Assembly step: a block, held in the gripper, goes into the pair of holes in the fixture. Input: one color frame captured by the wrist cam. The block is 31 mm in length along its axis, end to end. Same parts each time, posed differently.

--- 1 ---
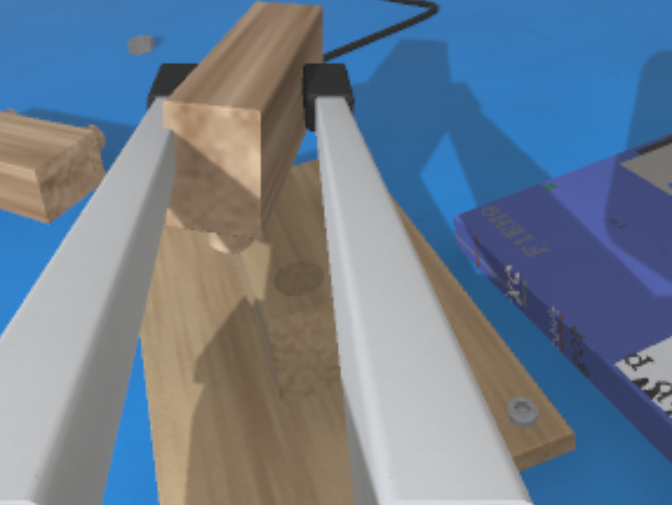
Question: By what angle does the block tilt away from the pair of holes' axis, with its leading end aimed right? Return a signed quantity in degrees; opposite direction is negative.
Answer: -9
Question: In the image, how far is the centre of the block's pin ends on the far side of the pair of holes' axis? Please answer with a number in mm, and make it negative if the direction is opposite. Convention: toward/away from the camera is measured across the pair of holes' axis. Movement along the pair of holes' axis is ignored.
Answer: 3
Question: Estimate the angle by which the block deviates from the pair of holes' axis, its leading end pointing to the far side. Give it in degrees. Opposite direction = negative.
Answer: -1
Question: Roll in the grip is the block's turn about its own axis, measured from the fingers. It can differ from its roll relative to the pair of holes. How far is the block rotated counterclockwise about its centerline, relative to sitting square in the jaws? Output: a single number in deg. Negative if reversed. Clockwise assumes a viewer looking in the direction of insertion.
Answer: -13

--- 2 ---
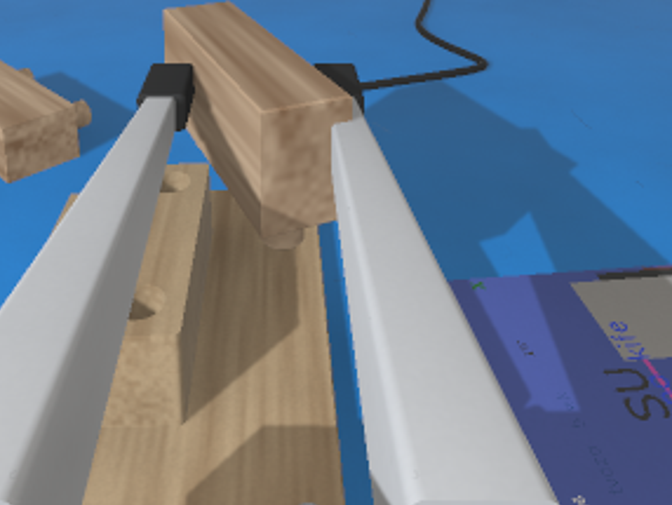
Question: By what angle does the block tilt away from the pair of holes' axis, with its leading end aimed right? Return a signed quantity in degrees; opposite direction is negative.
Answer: -1
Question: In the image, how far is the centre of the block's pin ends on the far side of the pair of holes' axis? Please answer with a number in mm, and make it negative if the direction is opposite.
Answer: 6
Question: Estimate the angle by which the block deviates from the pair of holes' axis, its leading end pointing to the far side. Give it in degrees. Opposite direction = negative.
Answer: 0
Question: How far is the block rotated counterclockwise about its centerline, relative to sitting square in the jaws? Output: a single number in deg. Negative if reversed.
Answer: 23

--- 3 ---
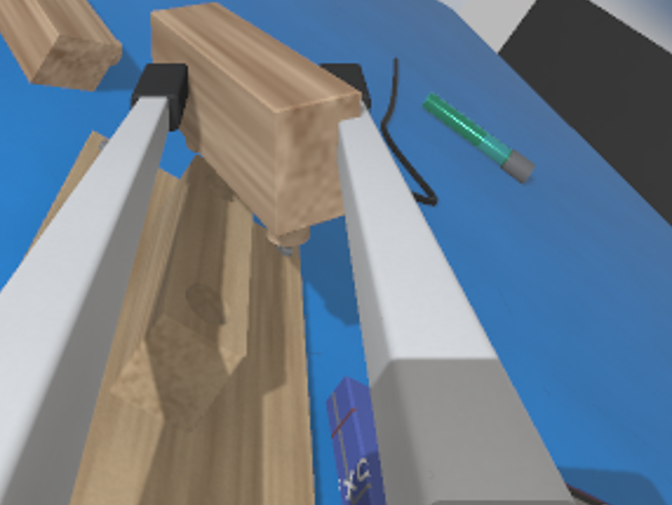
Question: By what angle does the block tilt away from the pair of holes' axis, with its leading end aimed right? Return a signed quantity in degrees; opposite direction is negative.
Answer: 31
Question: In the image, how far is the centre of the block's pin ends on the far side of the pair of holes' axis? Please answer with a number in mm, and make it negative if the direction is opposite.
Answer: 6
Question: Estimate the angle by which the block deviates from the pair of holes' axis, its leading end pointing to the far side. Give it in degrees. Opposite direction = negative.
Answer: 10
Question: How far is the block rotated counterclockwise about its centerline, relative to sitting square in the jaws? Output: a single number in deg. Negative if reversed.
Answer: 28

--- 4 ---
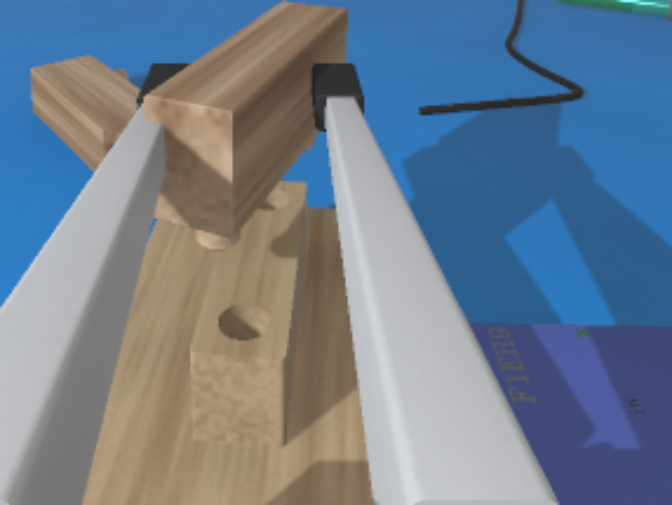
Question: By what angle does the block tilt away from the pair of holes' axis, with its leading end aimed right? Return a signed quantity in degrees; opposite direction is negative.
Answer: 0
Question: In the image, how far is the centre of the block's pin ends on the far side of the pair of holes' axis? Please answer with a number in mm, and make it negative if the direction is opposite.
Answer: 7
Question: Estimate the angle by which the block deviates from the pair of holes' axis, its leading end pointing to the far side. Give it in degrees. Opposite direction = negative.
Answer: 0
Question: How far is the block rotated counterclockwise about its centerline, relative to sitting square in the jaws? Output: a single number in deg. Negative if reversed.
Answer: -23

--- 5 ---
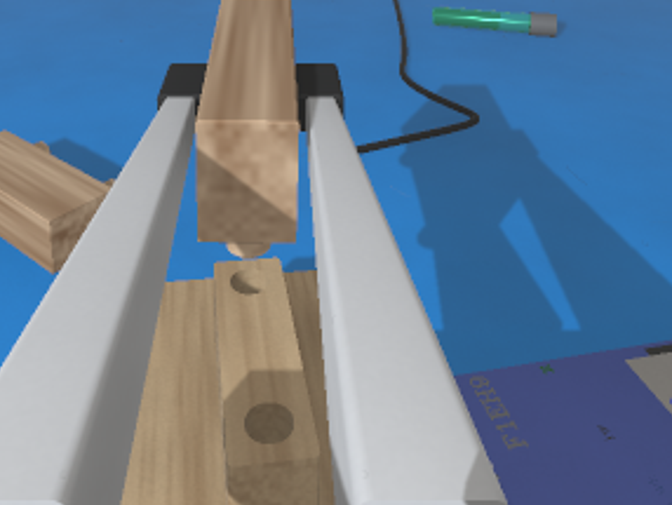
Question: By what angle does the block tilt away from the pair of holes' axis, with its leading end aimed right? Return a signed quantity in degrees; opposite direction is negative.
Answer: -1
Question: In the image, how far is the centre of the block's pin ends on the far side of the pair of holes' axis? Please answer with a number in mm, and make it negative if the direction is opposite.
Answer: 8
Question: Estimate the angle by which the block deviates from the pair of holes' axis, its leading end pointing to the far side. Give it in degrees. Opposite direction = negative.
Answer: 3
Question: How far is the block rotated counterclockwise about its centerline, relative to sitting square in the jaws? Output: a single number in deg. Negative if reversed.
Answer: 0

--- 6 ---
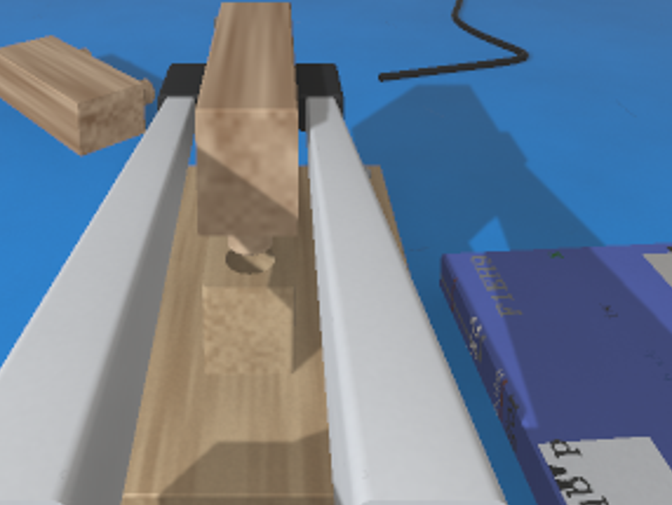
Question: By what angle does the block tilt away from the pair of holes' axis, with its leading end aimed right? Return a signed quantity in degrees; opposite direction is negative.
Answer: 0
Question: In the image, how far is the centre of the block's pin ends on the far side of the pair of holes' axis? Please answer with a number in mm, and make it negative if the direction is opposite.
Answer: 0
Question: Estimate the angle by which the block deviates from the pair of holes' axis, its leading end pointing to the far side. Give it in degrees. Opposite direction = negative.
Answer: 0
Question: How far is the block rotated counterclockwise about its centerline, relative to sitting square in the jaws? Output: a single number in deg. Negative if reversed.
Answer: 0
